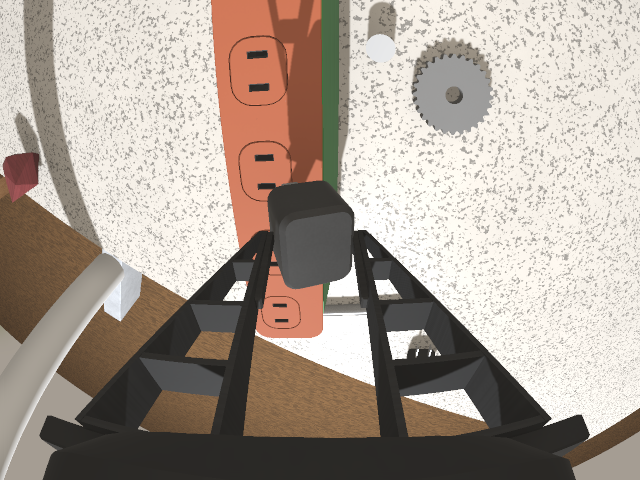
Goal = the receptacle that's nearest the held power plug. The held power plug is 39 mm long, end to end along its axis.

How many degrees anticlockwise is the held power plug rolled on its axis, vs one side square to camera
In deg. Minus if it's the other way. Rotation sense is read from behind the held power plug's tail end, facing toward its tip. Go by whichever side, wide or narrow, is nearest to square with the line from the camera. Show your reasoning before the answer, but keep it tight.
Across its tip, its midline runs from (282, 199) to (297, 197)
Square to the camera, that would run from (283, 202) to (296, 194)
So it's rolled about 23° clockwise
Answer: -23

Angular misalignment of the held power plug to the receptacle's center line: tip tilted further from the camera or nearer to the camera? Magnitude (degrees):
Further, 6°

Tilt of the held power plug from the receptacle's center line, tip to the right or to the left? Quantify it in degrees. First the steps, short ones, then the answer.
Tip at (289, 198)
30 mm back along its center line: (311, 236)
If it were straight, that would be at (283, 240)
The difference has a component of 25.9 px to the right
At about 3.07 px/mm, that's 25.9 / 3.07 = 8.4 mm
Its tail end leans asin(8.4 / 30) = 16° that way, so its tip points to the left
Answer: Left, 16°

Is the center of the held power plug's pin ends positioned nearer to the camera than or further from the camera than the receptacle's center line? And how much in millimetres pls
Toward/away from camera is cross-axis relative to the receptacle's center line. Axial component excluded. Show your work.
Tip at (289, 198), receptacle at (265, 172)
Gap along the axis ≈ 6.6 mm
Pushed straight in, it lands at (291, 191)
Its miss has a component of 12.6 px further from the camera
Scale that way ≈ 2.18 px/mm
Offset = 12.6 / 2.18 = 5.8 mm
Answer: Further, 5.8 mm

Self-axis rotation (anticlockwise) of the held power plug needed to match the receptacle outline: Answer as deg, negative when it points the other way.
0
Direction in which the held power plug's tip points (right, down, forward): [-0.30, -0.51, 0.80]
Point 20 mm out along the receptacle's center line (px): (257, 193)
